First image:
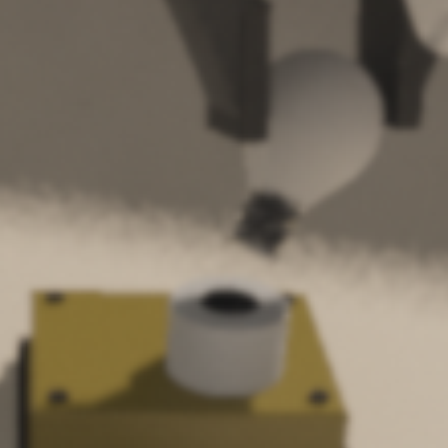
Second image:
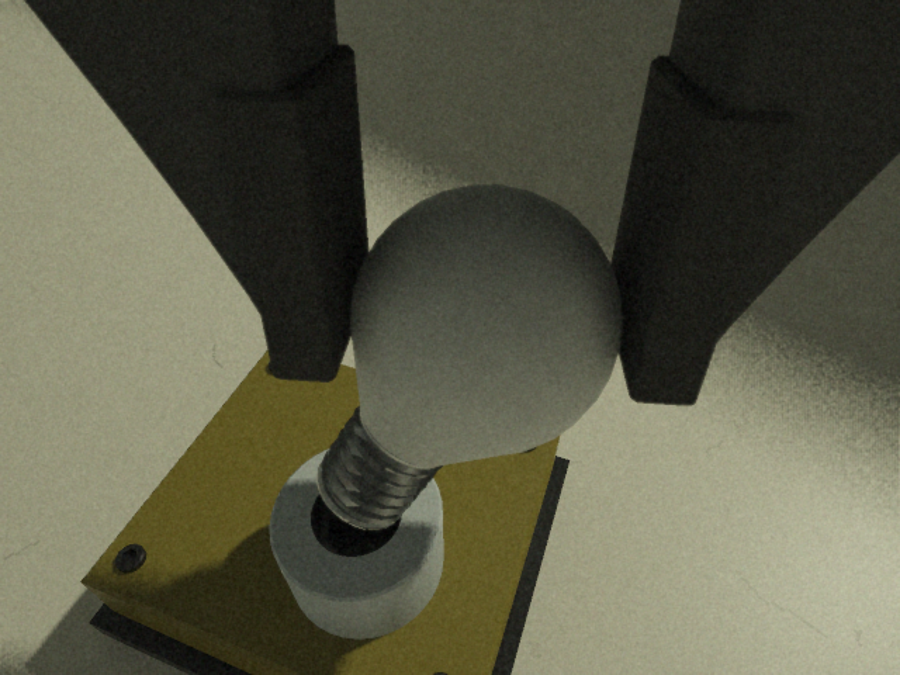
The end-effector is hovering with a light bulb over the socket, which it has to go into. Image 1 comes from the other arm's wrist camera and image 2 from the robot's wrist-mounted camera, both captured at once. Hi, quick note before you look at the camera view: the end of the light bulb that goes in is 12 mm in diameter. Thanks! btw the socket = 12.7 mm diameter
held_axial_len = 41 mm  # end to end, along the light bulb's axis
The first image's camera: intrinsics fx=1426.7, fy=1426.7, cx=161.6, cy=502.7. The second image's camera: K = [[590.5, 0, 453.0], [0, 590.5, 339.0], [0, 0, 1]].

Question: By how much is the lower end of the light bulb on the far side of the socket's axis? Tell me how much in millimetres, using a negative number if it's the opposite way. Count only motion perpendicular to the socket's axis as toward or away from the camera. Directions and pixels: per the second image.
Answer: -3.7

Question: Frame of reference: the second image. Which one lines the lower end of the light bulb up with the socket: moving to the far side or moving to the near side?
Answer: far side

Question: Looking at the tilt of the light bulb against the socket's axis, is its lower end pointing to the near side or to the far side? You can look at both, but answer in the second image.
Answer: near side

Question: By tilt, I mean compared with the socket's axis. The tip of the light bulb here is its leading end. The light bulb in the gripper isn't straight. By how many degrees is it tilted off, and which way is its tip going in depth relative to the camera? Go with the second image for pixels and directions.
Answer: 4°, tip toward the camera

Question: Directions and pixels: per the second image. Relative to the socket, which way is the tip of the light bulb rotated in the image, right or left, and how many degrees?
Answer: Left, 35 degrees
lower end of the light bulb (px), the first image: (251, 252)
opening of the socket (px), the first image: (229, 301)
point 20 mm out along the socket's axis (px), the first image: (237, 208)
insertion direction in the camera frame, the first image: [-0.05, 0.82, 0.57]
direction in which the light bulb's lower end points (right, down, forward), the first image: [-0.42, 0.90, 0.10]
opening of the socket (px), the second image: (356, 512)
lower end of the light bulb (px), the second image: (359, 490)
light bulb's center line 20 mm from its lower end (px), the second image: (445, 374)
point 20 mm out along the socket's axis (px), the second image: (337, 429)
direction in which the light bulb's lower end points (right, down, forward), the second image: [-0.53, 0.73, 0.43]
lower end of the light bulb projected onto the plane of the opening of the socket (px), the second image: (369, 534)
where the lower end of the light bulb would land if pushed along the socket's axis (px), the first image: (246, 306)
